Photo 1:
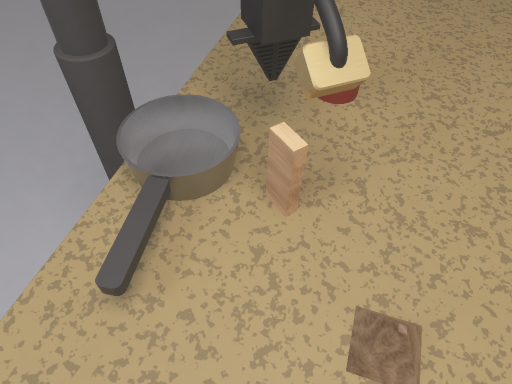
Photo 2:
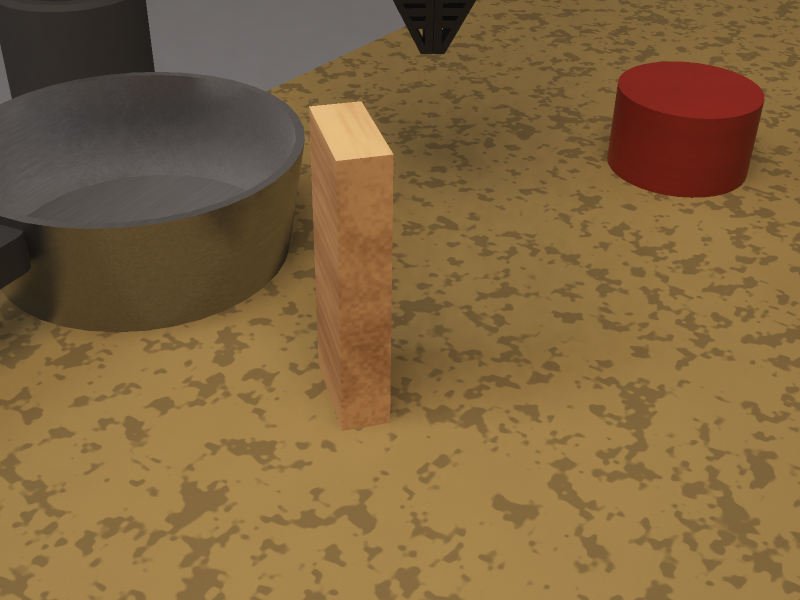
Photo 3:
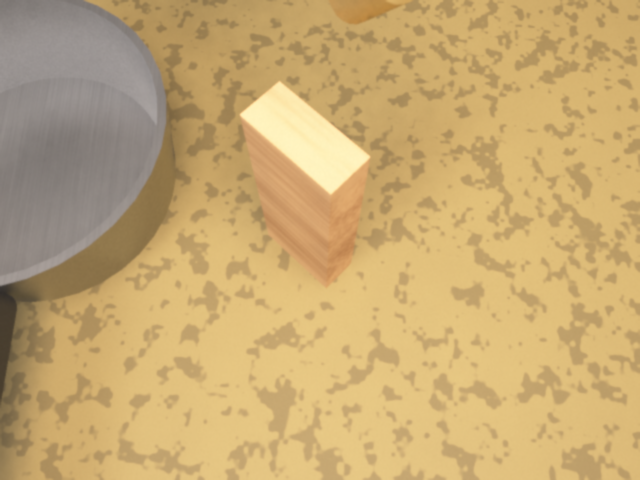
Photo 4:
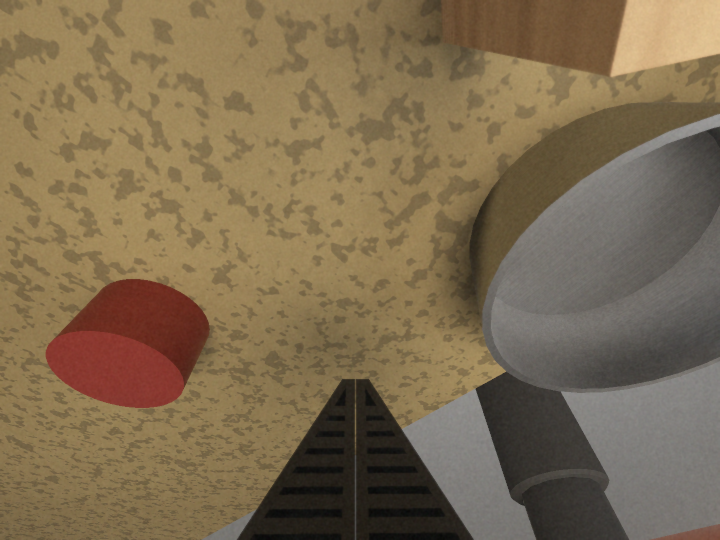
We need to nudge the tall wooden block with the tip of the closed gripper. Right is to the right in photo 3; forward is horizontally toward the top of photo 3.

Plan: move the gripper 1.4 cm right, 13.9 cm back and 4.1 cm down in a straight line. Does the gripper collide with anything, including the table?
Yes
